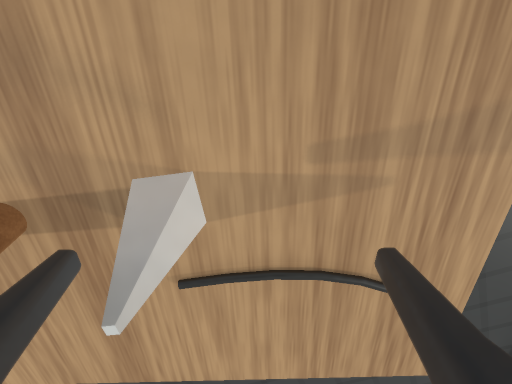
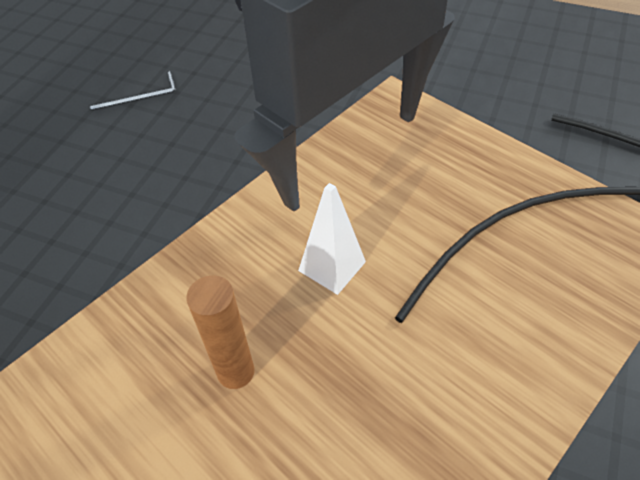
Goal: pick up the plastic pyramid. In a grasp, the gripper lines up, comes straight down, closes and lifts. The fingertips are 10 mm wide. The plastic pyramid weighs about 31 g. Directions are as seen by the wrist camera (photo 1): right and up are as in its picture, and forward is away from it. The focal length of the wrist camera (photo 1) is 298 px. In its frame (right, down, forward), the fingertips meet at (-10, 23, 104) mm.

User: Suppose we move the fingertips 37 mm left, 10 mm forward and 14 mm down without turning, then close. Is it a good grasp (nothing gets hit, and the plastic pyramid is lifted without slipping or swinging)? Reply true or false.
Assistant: true

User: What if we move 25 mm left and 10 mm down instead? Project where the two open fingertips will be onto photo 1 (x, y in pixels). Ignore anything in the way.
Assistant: (7, 289) and (304, 287)

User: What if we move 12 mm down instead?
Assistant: (79, 292) and (375, 290)

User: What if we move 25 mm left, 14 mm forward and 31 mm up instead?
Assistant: (35, 171) and (297, 170)

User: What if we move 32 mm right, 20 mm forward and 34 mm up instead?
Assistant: (185, 166) and (435, 164)

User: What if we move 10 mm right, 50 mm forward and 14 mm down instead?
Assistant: (156, 264) and (356, 262)

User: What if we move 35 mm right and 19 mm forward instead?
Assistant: (191, 248) and (441, 246)
